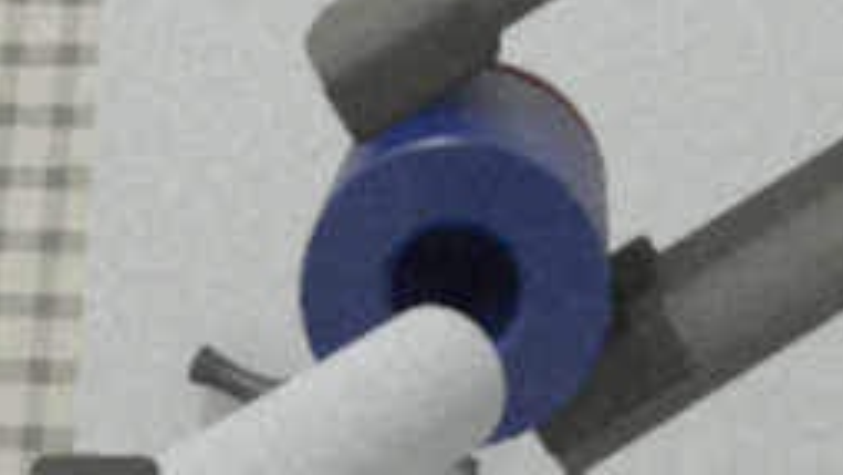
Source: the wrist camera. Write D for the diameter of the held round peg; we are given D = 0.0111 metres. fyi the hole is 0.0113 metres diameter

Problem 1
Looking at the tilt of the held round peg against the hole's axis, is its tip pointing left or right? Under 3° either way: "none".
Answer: right
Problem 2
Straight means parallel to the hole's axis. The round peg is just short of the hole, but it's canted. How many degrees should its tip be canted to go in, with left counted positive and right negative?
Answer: +23°
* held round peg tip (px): [438, 381]
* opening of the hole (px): [454, 295]
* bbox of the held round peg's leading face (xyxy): [374, 307, 504, 455]
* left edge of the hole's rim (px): [389, 282]
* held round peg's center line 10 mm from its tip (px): [374, 423]
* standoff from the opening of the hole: 20 mm
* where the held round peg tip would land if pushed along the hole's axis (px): [454, 296]
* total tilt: 23°
